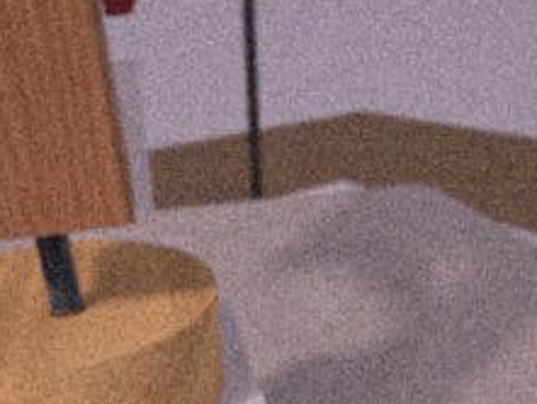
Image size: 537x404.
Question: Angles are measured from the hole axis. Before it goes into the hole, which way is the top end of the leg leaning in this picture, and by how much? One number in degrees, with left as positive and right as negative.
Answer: 2°

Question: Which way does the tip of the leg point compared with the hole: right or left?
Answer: Right

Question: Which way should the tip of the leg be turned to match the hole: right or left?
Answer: Left
